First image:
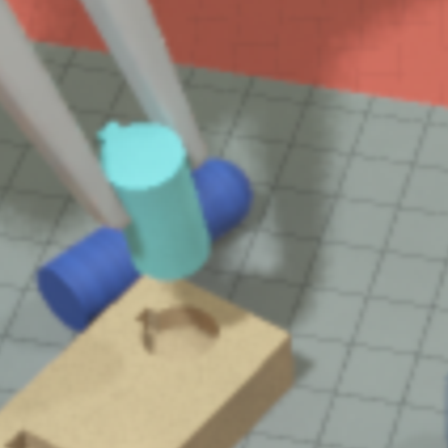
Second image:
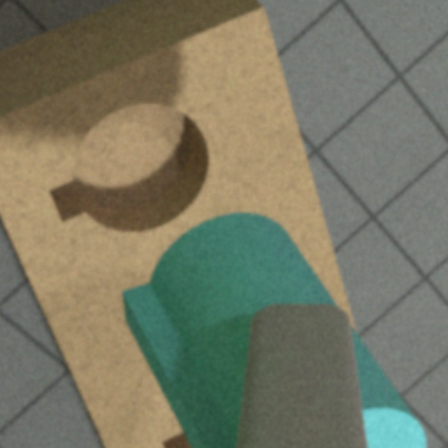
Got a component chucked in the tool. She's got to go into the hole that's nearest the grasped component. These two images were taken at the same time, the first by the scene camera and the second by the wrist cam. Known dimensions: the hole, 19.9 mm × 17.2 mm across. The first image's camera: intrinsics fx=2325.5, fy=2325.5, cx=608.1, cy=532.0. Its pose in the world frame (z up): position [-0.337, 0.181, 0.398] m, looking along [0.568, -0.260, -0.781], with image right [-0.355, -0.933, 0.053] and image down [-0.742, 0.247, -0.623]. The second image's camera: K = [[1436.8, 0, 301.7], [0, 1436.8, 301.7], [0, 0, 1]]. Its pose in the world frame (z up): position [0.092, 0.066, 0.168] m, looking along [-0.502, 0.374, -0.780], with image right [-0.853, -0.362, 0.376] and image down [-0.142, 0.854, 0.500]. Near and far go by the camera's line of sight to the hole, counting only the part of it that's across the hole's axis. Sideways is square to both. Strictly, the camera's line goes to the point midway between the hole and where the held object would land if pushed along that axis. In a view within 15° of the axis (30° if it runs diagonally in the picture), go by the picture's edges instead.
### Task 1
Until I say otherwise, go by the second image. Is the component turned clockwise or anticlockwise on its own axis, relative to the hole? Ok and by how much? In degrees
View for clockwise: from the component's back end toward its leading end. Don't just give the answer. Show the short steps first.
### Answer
Across its leading end, its midline runs from [136, 302] to [305, 252]
Matched to the hole, that would run from [138, 314] to [304, 240]
So it's rolled about 11° clockwise
Answer: Clockwise, 11°

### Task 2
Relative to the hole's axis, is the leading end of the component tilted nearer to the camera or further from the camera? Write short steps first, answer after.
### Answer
If it were straight, the component would be seen about 36° from end-on
It's seen about 45° from end-on
Its back end leans 45 - 36 = 9° further from the camera, so its leading end points nearer to the camera
Answer: Nearer

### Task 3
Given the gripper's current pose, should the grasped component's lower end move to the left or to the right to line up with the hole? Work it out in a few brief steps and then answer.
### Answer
Leading end at [222, 277], hole at [141, 169]
Gap along the axis ≈ 27.0 mm
Pushed straight in, it lands at [148, 169]
Its miss has a component of 5.9 px to the right
Scale that way ≈ 8.23 px/mm
Offset = 5.9 / 8.23 = 0.7 mm
Answer: Left
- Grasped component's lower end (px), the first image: [170, 249]
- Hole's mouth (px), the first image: [180, 333]
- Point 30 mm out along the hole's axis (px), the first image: [167, 236]
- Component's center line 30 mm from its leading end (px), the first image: [142, 157]
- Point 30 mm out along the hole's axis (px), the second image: [224, 291]
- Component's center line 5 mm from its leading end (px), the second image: [240, 305]
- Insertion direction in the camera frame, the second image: [-0.38, -0.50, 0.78]
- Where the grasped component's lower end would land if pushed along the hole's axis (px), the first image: [182, 336]
